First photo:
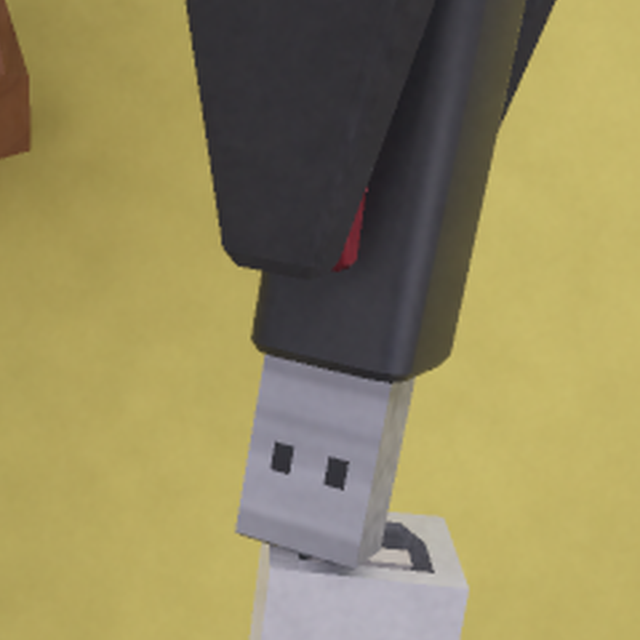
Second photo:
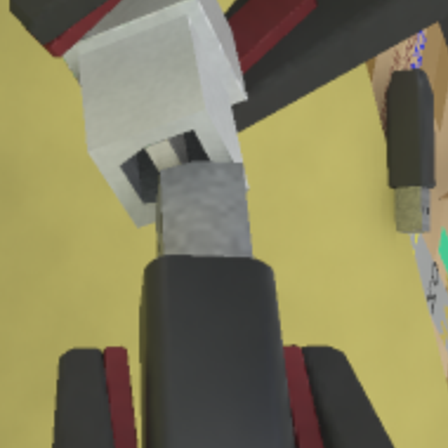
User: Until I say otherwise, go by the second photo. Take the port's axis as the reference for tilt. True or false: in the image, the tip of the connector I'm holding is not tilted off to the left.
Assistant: True
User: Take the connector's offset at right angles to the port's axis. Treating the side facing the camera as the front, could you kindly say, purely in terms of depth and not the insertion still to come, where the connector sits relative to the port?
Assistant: Behind it
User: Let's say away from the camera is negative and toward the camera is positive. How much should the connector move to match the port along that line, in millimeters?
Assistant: +3 mm
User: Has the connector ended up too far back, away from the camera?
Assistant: Yes
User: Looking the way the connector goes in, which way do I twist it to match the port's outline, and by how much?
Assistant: Counterclockwise, 26°
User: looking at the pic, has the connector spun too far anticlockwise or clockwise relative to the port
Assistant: clockwise
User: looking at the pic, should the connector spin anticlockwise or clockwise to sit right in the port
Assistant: anticlockwise
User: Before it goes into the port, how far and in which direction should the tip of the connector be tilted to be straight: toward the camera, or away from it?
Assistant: 2° toward the camera
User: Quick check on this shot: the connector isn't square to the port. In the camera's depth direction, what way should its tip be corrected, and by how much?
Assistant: Toward the camera, 2°
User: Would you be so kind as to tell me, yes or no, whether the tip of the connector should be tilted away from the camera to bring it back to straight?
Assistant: No
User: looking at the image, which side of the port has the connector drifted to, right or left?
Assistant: right
